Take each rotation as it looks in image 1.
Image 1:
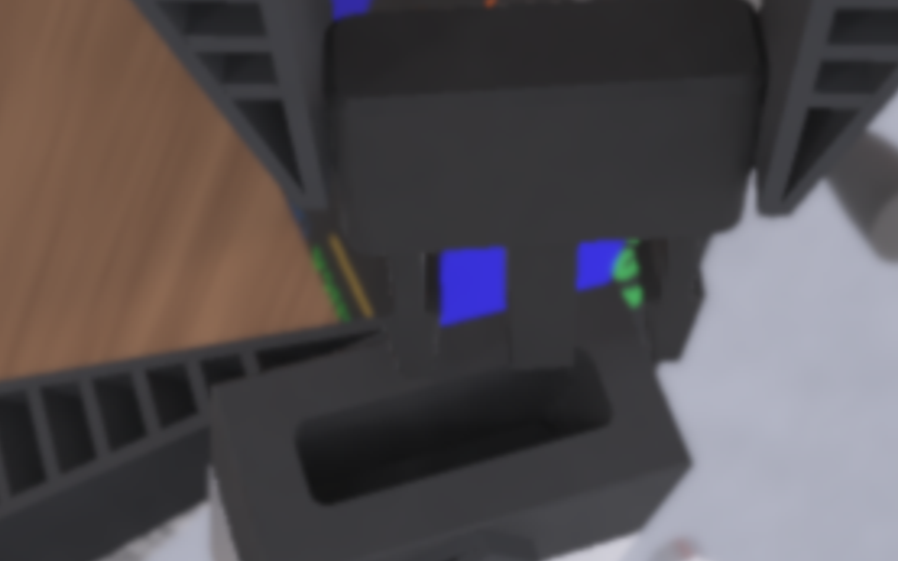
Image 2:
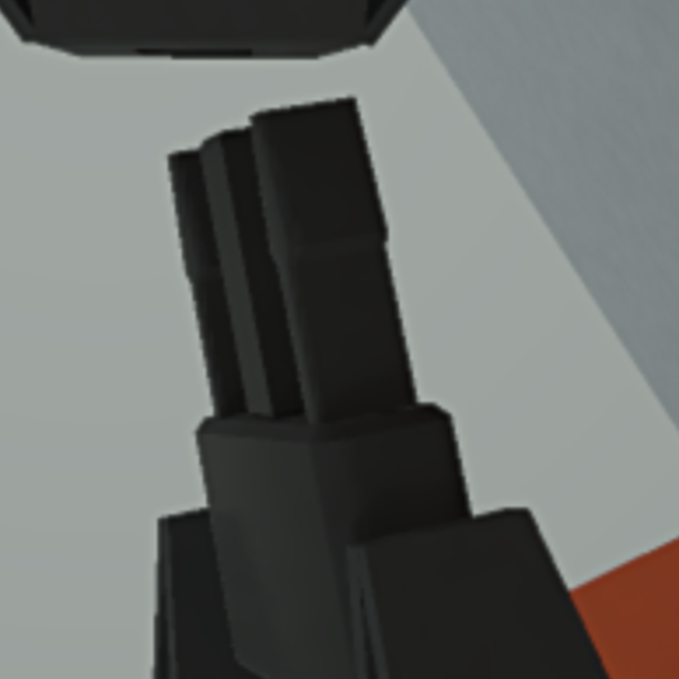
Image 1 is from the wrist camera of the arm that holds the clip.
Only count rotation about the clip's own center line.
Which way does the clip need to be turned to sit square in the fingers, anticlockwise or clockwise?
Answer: clockwise
